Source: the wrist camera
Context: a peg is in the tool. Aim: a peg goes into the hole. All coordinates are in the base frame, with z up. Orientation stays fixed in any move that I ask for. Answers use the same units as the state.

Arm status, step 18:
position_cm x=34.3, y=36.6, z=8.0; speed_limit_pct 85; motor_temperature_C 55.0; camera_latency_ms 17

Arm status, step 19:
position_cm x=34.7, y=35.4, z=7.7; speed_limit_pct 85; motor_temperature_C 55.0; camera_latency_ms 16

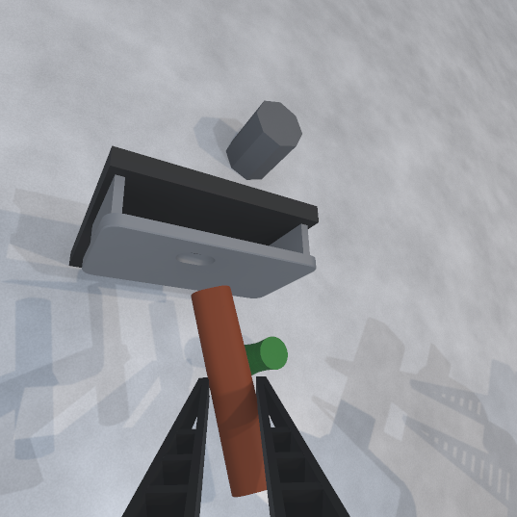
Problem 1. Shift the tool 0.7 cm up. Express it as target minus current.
x=0.0, y=0.0, z=0.7
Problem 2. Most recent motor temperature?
55.0 C
